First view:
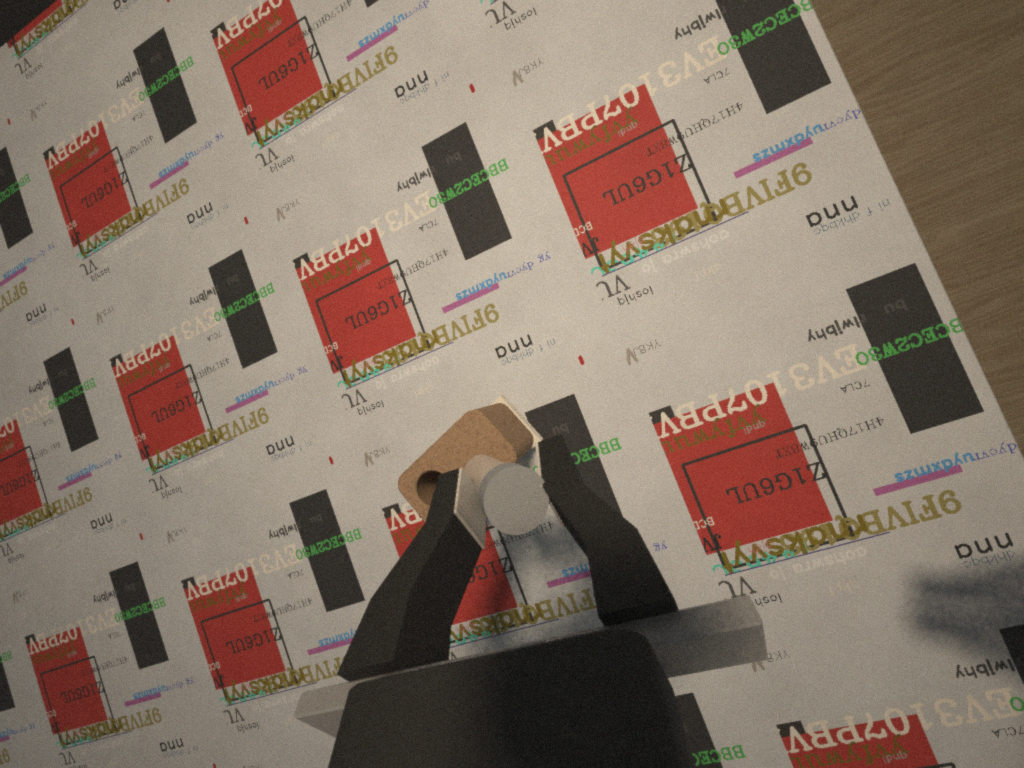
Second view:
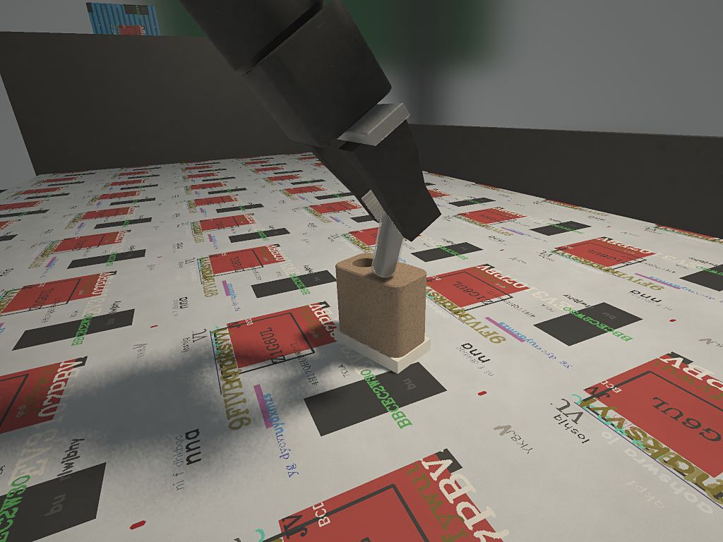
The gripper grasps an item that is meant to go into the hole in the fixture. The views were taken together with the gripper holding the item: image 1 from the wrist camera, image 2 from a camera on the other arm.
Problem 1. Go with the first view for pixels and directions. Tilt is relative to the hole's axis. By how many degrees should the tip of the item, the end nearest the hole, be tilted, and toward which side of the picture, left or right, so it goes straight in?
25° to the right
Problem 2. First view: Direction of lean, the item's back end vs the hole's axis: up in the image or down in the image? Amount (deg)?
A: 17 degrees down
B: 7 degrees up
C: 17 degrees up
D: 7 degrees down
B
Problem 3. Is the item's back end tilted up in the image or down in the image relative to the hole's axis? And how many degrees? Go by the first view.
up, 7 degrees
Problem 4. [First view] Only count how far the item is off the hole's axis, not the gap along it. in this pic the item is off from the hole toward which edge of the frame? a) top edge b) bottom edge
a
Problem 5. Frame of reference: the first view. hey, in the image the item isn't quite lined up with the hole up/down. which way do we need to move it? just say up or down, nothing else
down
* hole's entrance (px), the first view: [432, 489]
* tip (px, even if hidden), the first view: [481, 472]
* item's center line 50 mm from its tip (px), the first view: [499, 486]
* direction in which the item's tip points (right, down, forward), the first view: [-0.22, 0.10, 0.97]
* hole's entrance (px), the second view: [364, 262]
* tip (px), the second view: [383, 269]
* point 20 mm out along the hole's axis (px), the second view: [364, 237]
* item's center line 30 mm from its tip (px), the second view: [390, 238]
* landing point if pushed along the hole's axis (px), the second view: [384, 276]
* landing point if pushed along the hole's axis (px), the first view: [484, 469]
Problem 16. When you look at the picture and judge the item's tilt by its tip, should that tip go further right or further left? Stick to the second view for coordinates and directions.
The tip should go further right.
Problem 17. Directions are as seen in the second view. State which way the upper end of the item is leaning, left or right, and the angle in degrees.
Right, 9 degrees
